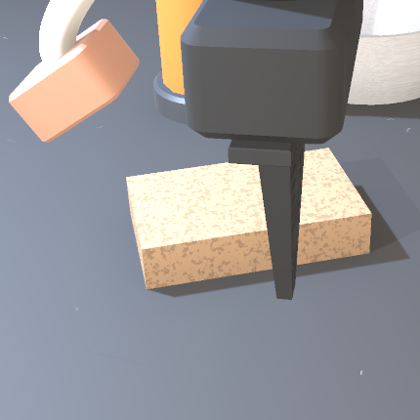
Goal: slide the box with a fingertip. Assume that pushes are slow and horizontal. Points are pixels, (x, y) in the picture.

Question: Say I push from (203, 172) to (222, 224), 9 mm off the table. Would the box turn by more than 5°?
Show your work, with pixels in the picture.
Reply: In the picture, it goes mostly down.
The center of mass is at (243, 213). Projected to the push's height, it's at (243, 220).
The push's line passes left of the center of mass.
Pushing down, left of the center of mass, turns it counterclockwise.
Answer: Yes
